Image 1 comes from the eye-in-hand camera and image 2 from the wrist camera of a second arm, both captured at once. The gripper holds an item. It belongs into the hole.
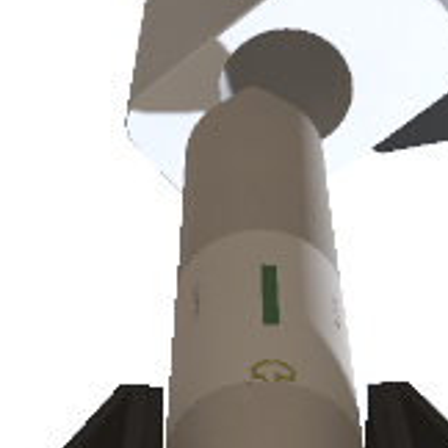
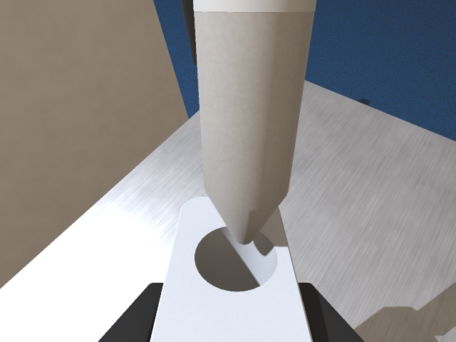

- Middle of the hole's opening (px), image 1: (286, 90)
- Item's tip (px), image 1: (252, 101)
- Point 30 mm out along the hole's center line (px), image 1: (294, 184)
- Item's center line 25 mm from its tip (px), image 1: (255, 179)
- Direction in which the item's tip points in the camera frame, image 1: [-0.01, -0.31, 0.95]
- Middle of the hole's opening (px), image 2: (235, 254)
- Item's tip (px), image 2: (243, 237)
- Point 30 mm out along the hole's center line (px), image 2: (238, 155)
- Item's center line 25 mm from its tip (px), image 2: (247, 160)
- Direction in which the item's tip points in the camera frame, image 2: [0.00, 0.85, 0.52]
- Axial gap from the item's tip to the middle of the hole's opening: 1 mm
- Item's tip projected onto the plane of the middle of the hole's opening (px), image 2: (243, 239)
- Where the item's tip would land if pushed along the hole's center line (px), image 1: (252, 99)
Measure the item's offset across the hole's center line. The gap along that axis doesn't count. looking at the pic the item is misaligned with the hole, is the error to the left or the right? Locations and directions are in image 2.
to the right
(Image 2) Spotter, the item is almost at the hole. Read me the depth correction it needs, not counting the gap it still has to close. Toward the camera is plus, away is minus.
+5 mm
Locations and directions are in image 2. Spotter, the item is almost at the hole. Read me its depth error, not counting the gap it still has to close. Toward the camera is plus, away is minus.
-5 mm
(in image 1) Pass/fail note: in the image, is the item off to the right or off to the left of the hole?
Off to the left
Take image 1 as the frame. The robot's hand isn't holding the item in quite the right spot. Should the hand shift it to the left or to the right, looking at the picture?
It should shift it to the right.
